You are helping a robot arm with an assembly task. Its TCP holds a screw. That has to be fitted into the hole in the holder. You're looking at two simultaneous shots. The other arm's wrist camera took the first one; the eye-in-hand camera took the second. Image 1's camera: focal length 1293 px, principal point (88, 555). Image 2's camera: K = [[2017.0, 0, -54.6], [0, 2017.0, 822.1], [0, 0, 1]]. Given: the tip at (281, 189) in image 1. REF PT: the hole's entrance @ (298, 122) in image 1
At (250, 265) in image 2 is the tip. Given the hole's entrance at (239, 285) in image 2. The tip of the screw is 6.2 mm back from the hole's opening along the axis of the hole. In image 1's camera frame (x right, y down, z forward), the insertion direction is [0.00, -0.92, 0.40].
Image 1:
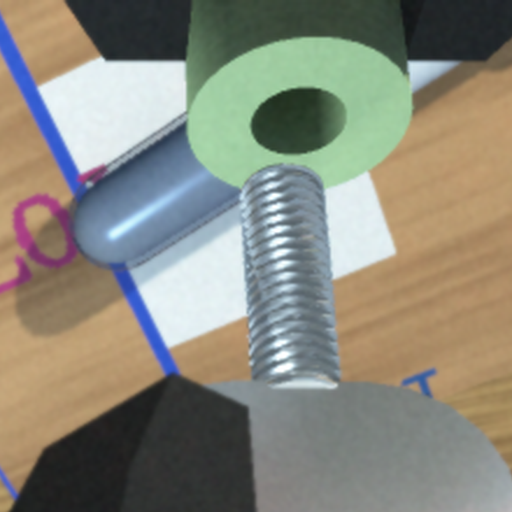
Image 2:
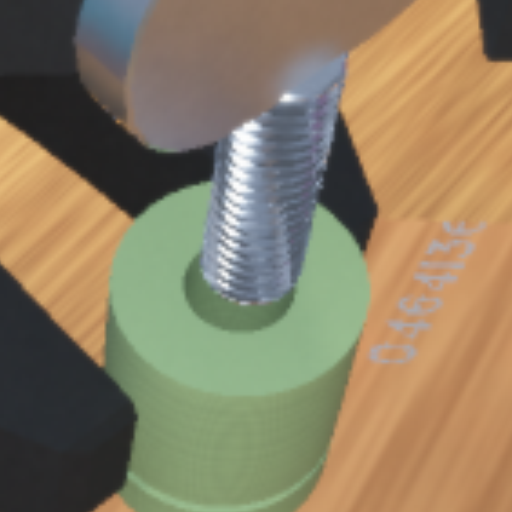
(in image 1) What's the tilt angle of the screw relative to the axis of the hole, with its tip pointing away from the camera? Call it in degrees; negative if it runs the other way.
0

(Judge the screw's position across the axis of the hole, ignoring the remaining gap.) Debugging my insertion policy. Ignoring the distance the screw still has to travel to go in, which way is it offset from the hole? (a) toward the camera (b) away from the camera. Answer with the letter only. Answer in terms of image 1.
b

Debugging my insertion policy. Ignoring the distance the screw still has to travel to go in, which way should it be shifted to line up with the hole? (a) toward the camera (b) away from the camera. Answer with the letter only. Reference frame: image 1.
a

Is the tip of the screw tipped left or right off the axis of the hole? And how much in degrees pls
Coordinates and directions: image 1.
0°

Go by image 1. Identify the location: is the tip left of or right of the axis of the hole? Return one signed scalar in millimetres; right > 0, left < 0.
-2.0

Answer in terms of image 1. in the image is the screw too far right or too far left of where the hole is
too far left
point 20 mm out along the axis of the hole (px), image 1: (313, 300)
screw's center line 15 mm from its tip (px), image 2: (275, 133)
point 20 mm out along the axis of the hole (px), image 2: (270, 114)
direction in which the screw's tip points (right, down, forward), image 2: [0.03, 0.36, 0.93]
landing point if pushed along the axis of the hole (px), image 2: (242, 313)
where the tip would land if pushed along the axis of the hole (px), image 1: (277, 137)

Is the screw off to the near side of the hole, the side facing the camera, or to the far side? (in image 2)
near
